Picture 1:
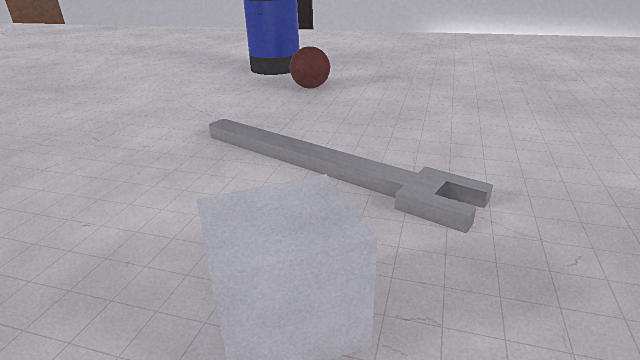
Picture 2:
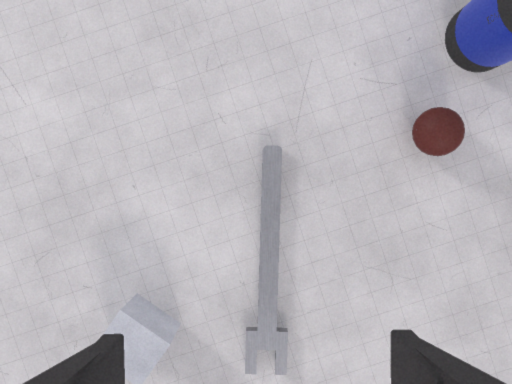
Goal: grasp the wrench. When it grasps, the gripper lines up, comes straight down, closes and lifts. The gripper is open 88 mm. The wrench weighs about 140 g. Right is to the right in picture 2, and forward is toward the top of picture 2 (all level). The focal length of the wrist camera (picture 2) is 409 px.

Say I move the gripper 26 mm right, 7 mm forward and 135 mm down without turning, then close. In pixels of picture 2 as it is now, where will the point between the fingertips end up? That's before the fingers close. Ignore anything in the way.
[296, 259]

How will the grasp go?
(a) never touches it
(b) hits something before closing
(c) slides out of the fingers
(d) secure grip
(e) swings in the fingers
a

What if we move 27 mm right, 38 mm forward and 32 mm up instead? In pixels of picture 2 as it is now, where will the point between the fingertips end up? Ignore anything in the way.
[365, 269]

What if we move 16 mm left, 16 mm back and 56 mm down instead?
[223, 342]

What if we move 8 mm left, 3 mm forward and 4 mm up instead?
[234, 357]

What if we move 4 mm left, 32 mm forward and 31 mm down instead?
[248, 248]

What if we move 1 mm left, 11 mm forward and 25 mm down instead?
[254, 305]

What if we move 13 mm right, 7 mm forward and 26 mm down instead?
[289, 313]

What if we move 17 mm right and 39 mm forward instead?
[308, 245]
